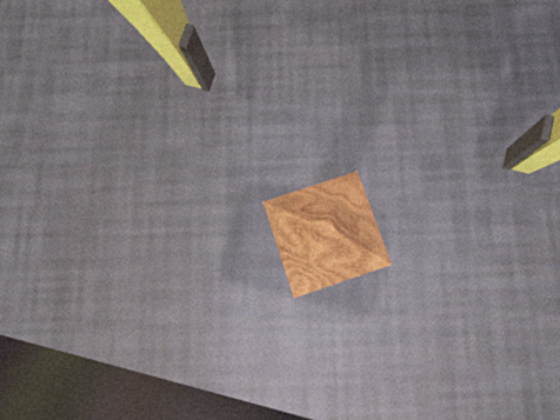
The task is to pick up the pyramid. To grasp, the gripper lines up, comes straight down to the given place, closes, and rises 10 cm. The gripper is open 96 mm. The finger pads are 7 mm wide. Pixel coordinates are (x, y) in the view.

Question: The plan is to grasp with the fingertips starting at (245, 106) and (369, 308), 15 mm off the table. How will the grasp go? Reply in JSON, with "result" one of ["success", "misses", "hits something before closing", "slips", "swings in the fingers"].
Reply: {"result": "slips"}
